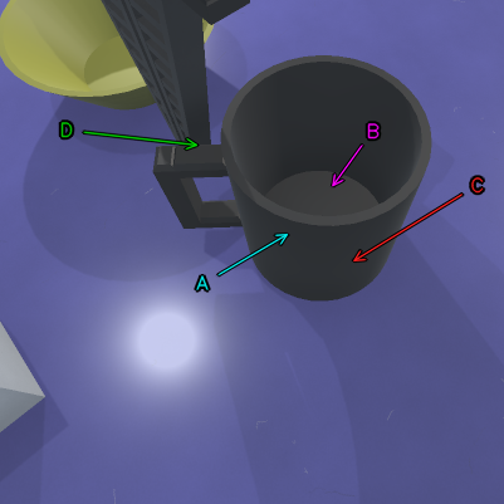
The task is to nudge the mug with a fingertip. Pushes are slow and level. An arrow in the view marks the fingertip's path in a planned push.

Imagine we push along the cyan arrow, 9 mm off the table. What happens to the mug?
It slides along with almost no turn.
